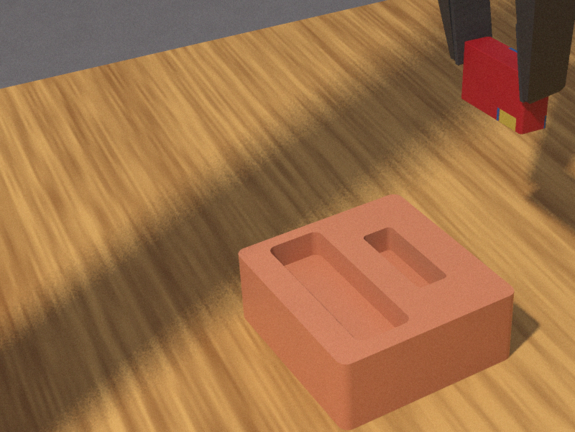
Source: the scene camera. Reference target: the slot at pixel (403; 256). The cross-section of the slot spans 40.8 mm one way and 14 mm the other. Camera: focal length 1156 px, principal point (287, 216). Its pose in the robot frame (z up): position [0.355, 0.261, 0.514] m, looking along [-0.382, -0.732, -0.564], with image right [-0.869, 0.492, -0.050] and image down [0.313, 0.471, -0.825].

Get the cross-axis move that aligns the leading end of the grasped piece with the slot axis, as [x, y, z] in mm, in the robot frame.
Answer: [44.7, -1.1, 0.0]

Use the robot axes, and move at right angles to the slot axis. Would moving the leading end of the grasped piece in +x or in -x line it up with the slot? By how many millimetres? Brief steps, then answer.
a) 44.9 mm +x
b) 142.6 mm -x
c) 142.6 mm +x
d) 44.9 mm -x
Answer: Move right ≈ -36.2 mm, along [-0.80, 0.61, 0.00]
Move away from the camera ≈ -26.2 mm, along [-0.61, -0.80, 0.00]
x: -36.2 × -0.8 + -26.2 × -0.61 = 44.9 mm
=> a

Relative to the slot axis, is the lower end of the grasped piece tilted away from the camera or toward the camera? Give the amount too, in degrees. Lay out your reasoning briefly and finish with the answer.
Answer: If it were straight, the grasped piece would be seen about 61° from end-on
It's seen about 66° from end-on
Its rear end leans 66 - 61 = 5° away from the camera, so its lower end points toward the camera
=> Toward, 5°

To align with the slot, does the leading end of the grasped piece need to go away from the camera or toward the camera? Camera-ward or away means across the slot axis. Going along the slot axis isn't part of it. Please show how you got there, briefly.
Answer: Lower end at (502, 112), slot at (403, 256)
Gap along the axis ≈ 51.7 mm
Pushed straight in, it lands at (495, 222)
Its miss has a component of 37.5 px away from the camera
Scale that way ≈ 1.43 px/mm
Offset = 37.5 / 1.43 = 26.2 mm
=> Toward

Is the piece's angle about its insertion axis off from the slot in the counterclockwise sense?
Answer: No.

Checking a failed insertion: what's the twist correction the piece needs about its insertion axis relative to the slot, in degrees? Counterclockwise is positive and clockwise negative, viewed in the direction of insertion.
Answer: 2°

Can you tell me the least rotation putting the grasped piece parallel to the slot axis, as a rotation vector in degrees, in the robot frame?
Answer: [-3, 4, 0]

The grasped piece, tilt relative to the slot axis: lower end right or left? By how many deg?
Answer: Left, 1°

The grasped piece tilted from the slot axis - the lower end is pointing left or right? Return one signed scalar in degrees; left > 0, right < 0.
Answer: +1

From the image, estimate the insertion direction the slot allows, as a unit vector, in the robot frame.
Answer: [0.00, 0.00, -1.00]

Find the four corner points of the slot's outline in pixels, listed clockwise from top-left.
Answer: (361, 237), (390, 226), (448, 276), (418, 288)
